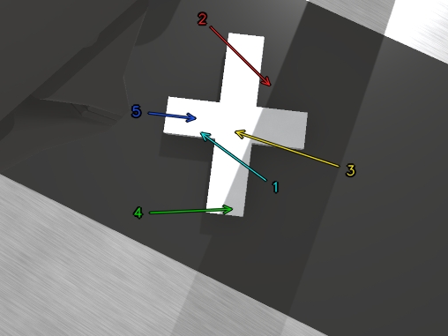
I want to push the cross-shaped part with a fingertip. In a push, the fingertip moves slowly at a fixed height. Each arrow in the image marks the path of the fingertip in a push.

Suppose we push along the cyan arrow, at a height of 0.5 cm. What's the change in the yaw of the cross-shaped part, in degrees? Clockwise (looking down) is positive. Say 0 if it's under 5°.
38

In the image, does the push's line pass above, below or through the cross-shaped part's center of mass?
Below it

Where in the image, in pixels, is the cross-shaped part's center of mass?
[236, 123]
